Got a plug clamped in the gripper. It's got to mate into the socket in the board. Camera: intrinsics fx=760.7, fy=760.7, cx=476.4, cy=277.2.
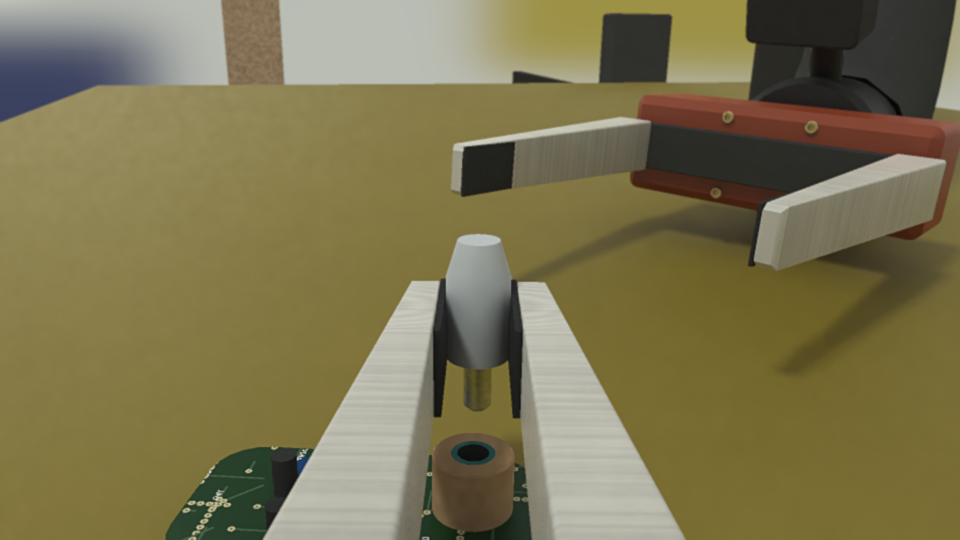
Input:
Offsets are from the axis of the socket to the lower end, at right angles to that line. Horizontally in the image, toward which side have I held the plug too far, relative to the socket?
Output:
The right.
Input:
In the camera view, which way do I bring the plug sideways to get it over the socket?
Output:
To the left
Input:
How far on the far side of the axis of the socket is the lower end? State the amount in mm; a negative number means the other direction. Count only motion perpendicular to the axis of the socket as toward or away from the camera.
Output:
6
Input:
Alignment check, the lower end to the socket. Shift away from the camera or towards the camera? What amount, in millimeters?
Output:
Towards, 6 mm
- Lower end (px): (477, 406)
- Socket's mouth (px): (473, 452)
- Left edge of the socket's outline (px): (456, 452)
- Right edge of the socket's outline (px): (489, 453)
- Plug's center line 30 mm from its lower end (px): (478, 261)
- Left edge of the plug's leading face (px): (467, 406)
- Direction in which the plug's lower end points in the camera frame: [-0.01, 0.95, 0.32]
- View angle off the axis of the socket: 58.4 deg
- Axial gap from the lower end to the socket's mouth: 7 mm
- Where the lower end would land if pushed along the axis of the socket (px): (476, 436)
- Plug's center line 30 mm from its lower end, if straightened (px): (479, 261)
